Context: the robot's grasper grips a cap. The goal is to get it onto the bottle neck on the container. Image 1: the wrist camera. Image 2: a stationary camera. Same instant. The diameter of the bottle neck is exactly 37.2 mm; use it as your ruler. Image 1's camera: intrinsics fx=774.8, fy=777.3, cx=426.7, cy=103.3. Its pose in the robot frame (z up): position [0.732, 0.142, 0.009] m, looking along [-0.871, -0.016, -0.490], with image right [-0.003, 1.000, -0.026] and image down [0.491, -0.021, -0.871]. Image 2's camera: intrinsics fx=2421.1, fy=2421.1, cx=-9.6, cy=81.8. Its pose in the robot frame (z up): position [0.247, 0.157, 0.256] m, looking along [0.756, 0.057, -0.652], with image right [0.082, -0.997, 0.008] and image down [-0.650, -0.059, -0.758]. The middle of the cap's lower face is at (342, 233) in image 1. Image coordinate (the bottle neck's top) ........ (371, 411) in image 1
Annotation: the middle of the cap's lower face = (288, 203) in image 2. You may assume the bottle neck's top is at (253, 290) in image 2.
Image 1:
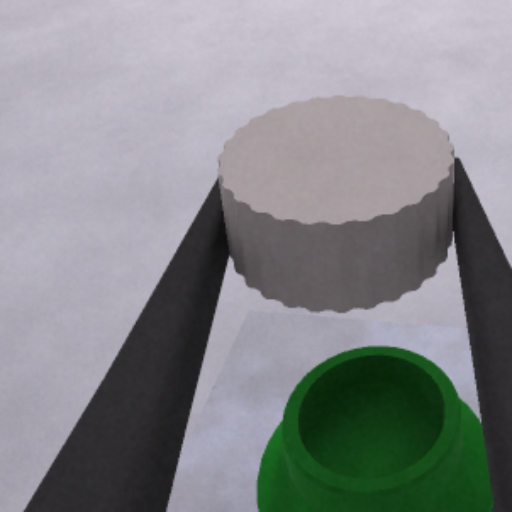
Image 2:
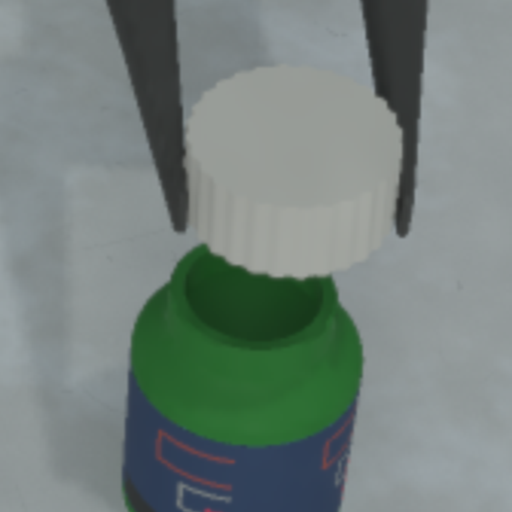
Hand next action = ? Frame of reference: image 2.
Shift the cap 0.0052 m left and 0.0110 m to the far side. Then push it straight on.

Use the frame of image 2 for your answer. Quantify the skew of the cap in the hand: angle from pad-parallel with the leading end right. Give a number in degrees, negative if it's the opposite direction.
2
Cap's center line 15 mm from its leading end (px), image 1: (338, 169)
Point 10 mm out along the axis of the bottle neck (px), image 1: (368, 377)
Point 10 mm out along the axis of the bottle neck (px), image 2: (257, 258)
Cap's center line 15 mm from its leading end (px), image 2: (292, 149)
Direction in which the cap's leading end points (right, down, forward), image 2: [0.03, 0.76, 0.65]
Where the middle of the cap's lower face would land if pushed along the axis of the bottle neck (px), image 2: (273, 329)
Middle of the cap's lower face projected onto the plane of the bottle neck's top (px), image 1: (355, 368)
